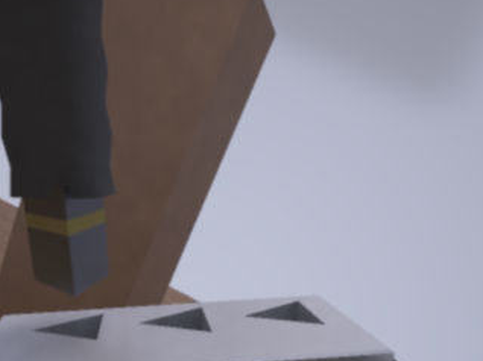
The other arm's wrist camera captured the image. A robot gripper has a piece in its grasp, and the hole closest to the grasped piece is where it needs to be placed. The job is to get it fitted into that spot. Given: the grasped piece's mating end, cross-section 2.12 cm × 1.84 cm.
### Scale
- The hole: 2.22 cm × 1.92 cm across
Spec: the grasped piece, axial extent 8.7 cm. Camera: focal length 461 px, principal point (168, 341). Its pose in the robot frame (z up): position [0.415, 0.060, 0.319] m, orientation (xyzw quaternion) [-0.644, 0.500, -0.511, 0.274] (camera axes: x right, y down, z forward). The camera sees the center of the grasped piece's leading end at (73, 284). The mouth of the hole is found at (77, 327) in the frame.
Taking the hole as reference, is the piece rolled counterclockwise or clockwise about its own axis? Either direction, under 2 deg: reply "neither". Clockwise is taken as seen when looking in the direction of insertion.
clockwise
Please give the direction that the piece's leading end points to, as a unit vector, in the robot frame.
[0.04, -0.40, -0.91]
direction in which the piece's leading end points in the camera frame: [0.02, 0.91, 0.40]
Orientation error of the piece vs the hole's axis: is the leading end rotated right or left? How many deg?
1 deg left
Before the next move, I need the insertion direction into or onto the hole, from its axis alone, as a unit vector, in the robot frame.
[0.00, -0.43, -0.90]
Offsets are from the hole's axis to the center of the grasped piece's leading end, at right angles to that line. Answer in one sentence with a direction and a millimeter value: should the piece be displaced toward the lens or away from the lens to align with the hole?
It should be displaced 5.3 mm toward the lens.
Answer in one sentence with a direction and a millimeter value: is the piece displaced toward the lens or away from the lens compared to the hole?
It is displaced 5.3 mm away from the lens.
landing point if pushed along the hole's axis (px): (78, 321)
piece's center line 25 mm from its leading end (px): (63, 189)
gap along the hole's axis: 0.0110 m
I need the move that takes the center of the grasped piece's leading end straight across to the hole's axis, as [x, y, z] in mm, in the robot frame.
[-5.3, -0.6, 0.3]
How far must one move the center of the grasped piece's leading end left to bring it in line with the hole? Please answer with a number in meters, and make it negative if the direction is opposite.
0.0004
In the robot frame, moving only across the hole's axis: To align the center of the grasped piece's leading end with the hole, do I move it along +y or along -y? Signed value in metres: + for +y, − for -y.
-0.0006
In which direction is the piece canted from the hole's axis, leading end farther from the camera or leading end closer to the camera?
farther
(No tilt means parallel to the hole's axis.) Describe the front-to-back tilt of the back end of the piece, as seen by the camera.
Leaning toward the camera
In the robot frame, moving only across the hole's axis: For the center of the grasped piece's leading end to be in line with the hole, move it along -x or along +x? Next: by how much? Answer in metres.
0.0053 m -x
